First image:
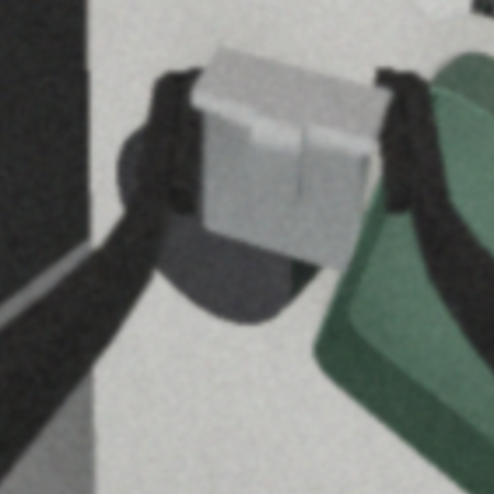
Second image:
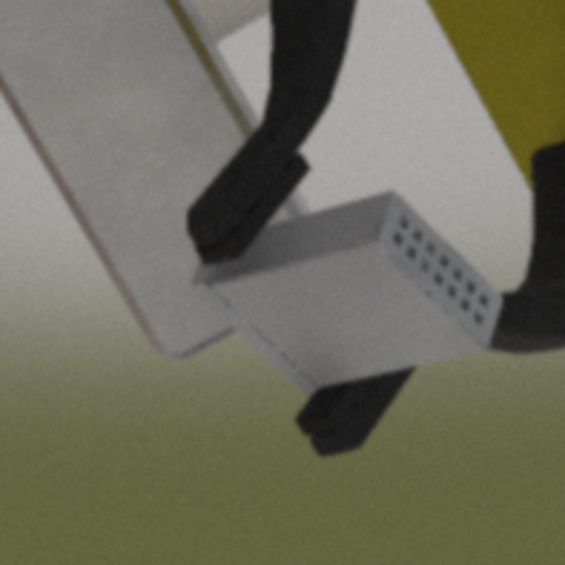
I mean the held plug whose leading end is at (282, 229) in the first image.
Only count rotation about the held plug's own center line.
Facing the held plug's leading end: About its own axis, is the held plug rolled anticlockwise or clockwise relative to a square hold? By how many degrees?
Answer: Anticlockwise, 18 deg
